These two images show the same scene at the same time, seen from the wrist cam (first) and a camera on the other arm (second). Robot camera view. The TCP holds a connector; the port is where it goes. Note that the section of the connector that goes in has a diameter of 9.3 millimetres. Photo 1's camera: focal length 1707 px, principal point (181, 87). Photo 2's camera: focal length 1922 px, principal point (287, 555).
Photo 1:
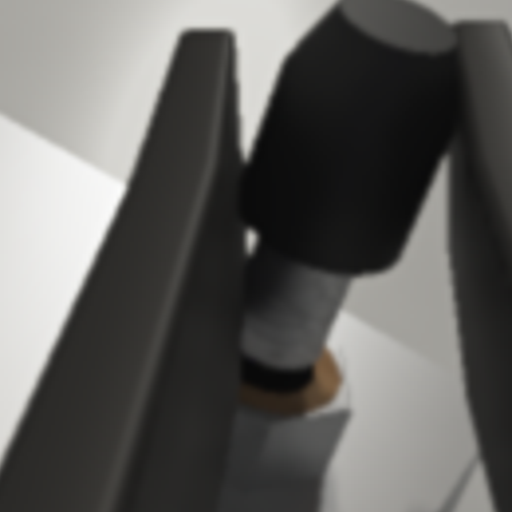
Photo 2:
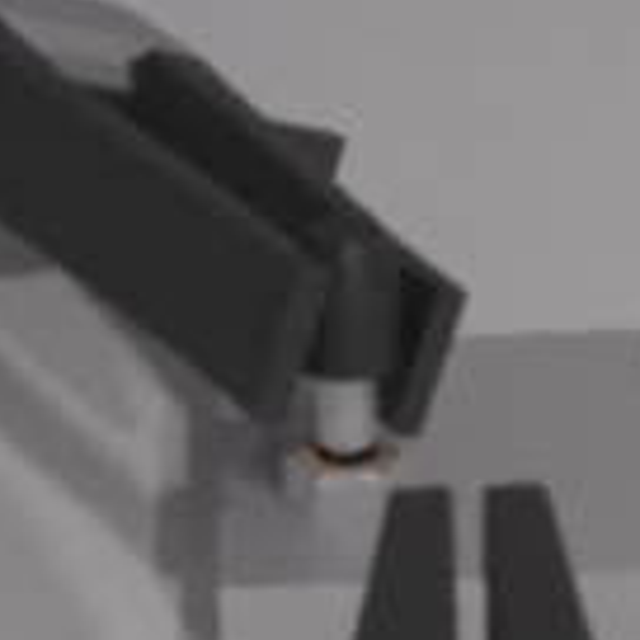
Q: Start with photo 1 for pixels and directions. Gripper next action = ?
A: It's lined up and straight, so push it straight in.
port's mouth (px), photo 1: (264, 357)
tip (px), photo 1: (269, 345)
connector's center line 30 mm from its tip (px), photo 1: (380, 63)
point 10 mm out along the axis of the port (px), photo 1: (299, 271)
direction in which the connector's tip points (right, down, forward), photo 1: [-0.28, 0.84, 0.47]
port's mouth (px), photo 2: (346, 452)
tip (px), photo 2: (346, 443)
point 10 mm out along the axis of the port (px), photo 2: (345, 392)
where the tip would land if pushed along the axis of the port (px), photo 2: (346, 451)
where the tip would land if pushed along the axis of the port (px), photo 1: (264, 357)
